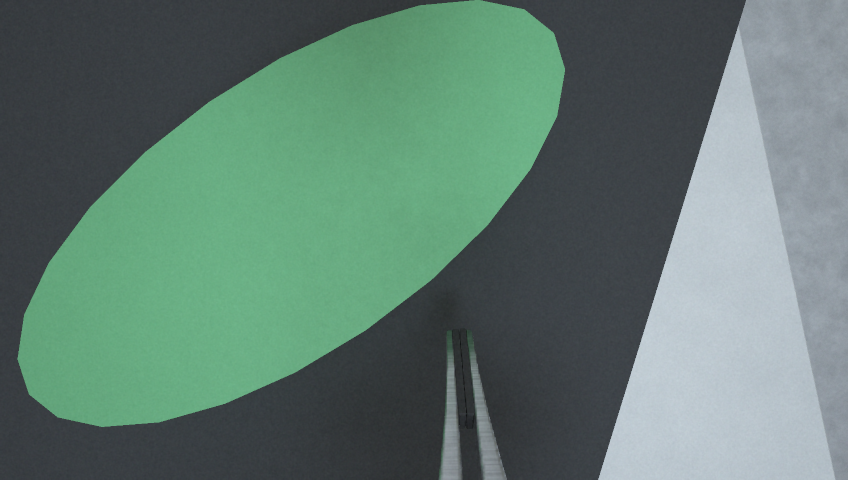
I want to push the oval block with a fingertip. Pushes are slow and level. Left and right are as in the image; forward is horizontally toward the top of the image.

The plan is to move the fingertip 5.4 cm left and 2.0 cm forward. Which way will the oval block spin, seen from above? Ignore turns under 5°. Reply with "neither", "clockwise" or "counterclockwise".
clockwise

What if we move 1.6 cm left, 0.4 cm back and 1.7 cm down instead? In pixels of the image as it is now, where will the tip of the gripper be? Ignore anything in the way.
(415, 335)

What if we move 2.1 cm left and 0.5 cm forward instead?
(400, 321)

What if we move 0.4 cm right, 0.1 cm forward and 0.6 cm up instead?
(470, 338)

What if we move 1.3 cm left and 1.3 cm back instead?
(421, 372)
